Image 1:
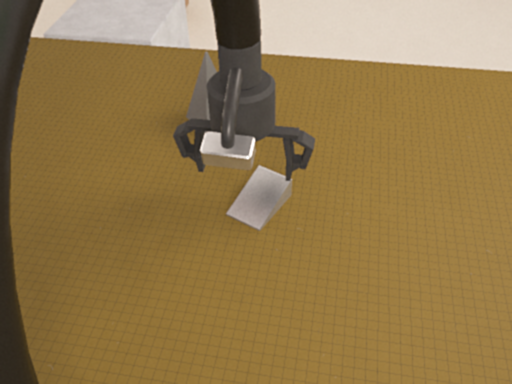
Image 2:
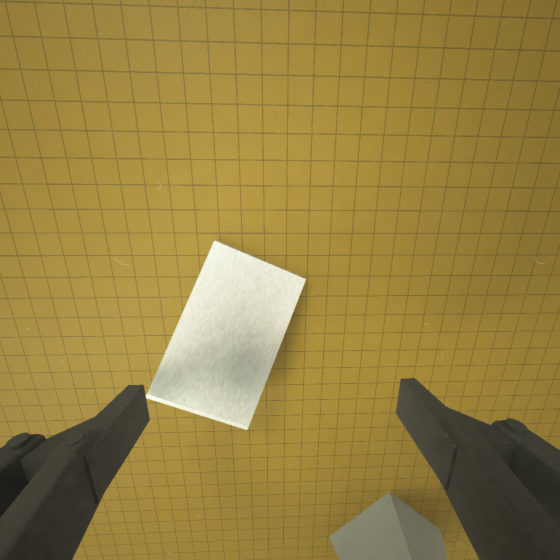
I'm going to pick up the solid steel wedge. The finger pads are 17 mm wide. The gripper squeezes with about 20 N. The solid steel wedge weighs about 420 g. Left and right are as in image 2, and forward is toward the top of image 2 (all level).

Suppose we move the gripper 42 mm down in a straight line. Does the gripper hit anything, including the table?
Yes
